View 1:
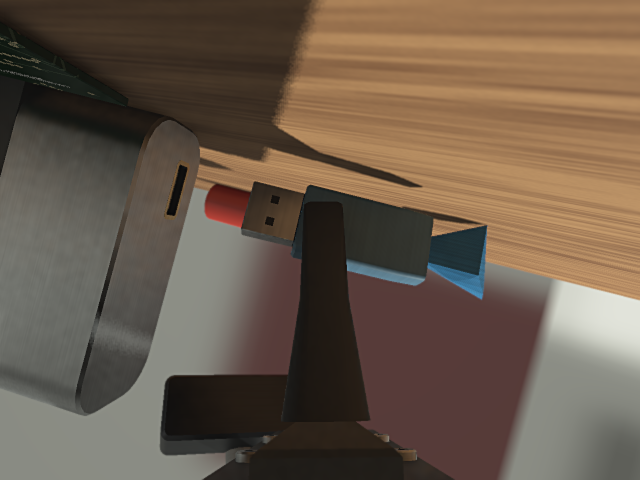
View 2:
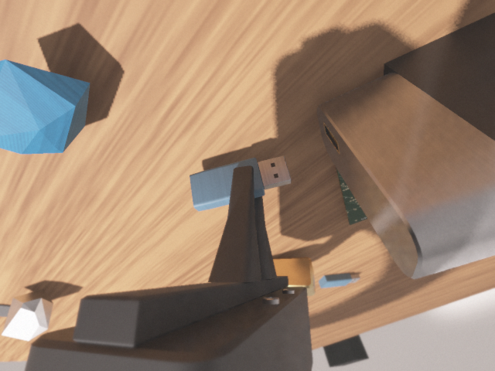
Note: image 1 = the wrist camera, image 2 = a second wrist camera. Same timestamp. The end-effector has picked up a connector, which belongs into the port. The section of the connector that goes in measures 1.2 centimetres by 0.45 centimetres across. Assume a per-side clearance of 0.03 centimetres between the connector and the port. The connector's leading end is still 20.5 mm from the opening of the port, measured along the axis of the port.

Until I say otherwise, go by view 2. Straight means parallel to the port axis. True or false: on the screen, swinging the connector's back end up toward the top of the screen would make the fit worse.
True
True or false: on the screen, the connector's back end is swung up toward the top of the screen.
True
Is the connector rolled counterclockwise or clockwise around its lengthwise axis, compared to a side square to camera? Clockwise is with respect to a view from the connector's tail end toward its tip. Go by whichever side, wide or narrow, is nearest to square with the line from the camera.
counterclockwise
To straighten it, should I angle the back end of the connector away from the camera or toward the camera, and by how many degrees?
Away from the camera, 7 degrees
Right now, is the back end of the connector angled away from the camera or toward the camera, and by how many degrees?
Toward the camera, 7 degrees
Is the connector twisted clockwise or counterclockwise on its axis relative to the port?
clockwise
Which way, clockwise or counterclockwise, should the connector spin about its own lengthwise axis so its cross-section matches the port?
counterclockwise
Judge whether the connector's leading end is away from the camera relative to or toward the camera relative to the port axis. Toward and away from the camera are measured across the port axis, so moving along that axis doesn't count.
away
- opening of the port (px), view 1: (177, 190)
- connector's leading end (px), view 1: (247, 207)
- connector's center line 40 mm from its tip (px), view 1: (414, 248)
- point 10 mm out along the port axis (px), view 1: (214, 200)
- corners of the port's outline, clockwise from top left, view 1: (179, 164), (187, 167), (174, 216), (165, 214)
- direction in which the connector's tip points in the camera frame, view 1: [-0.97, -0.24, -0.09]
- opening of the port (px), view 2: (331, 137)
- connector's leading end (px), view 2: (287, 169)
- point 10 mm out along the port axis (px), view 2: (307, 147)
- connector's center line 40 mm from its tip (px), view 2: (199, 191)
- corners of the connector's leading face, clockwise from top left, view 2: (283, 155), (291, 179), (291, 183), (283, 159)
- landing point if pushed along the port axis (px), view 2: (333, 150)
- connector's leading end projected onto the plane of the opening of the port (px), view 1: (164, 185)
